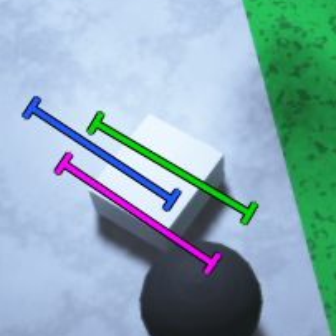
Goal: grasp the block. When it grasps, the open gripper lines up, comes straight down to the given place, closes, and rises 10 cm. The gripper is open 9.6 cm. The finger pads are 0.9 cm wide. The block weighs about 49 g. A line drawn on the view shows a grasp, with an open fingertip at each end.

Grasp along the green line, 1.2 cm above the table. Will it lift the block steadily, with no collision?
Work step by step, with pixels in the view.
Open fingertips: [95, 123] and [249, 213]
Way in: clear.
The fingers overlap it by 1.1 cm from their tips.
Width at the pads: 4.4 cm
Once gripped, the pads press on it head-on.
Weight: about 49 g
Center of mass: [158, 183], 1.0 cm horizontally from the middle of where it's gripped
The pads can hold that.
Answer: Yes.
